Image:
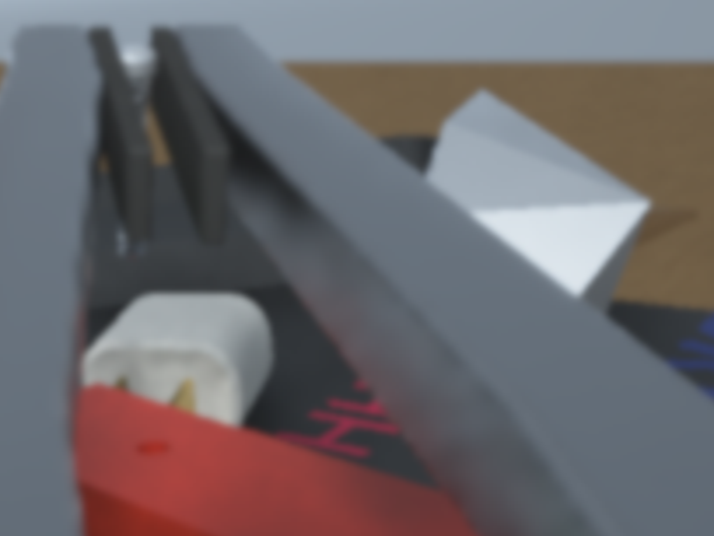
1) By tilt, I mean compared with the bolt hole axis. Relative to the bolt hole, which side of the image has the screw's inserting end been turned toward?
Left
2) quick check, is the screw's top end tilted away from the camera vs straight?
no
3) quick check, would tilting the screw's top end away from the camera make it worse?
no
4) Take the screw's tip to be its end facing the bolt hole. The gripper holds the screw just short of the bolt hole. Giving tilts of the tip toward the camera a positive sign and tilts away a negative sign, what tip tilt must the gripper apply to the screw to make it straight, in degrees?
+13°
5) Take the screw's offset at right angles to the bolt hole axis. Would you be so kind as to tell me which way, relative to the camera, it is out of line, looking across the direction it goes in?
Toward the camera
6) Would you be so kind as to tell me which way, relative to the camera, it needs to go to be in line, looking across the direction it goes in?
Away from the camera
